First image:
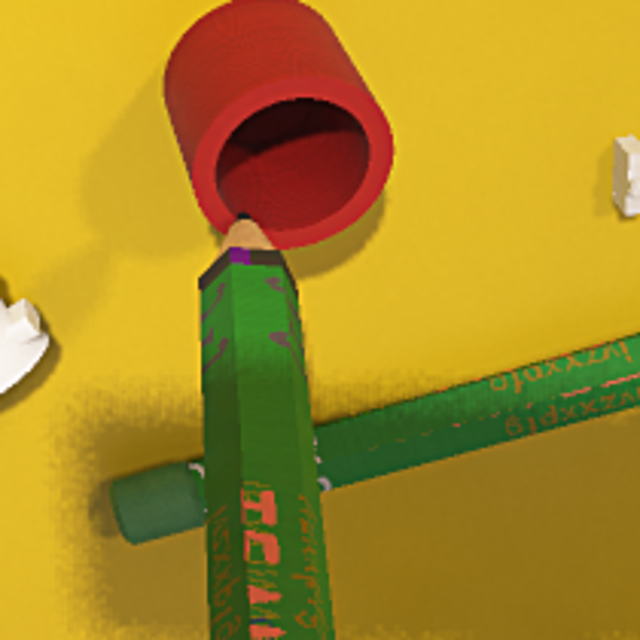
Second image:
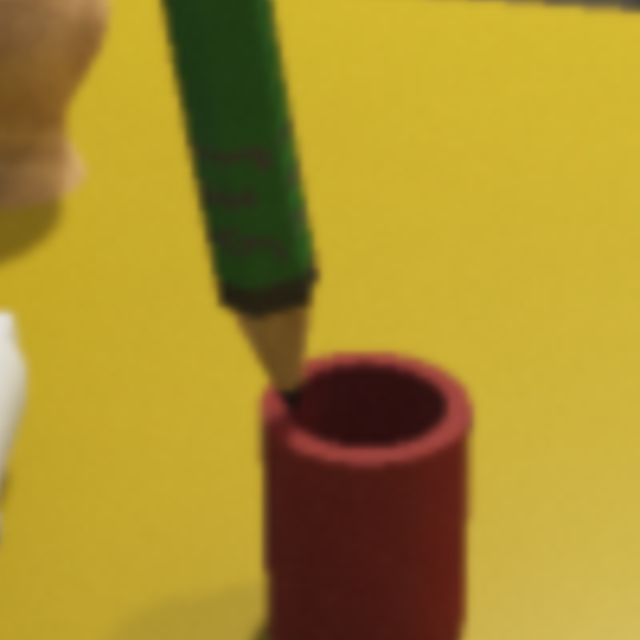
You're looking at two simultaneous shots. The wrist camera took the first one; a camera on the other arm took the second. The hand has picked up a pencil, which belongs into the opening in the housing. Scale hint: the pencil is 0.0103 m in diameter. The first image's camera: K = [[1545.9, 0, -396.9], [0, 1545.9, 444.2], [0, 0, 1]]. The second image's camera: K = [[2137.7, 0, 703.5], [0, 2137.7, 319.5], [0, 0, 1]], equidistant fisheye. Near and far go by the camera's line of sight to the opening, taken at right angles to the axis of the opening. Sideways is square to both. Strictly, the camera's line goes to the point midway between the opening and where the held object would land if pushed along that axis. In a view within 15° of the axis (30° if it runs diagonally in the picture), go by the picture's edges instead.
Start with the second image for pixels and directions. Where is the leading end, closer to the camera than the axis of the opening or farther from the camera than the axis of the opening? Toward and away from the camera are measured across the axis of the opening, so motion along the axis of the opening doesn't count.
closer
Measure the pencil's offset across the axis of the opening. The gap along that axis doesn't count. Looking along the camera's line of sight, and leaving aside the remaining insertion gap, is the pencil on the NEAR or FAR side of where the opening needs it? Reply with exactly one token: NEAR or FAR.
NEAR
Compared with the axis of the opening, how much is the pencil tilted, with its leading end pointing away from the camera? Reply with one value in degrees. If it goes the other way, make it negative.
1
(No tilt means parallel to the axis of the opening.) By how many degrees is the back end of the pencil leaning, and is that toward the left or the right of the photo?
9°, toward the left.
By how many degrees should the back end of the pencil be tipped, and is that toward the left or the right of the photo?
9°, toward the right.
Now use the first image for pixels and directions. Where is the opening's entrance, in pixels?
x=291, y=166
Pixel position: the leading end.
x=243, y=214
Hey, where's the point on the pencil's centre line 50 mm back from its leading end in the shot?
x=262, y=503
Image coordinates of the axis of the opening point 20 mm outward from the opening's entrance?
x=328, y=246
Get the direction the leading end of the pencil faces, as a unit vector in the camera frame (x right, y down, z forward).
[0.26, -0.65, 0.71]
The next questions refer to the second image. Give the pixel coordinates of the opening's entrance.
x=365, y=404
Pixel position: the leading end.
x=292, y=411
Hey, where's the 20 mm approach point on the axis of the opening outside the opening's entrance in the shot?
x=368, y=226
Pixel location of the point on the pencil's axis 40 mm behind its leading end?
x=224, y=42
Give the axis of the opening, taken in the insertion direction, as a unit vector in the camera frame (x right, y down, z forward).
[-0.09, 0.87, 0.48]
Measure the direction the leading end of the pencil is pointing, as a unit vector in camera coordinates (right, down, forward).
[0.06, 0.85, 0.52]
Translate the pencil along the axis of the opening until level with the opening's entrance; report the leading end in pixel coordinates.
x=292, y=413
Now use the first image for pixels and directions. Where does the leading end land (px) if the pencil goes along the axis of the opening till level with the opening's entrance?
x=242, y=213
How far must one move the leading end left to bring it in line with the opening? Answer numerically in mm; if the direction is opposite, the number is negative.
-6.7
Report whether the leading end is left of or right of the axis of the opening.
left
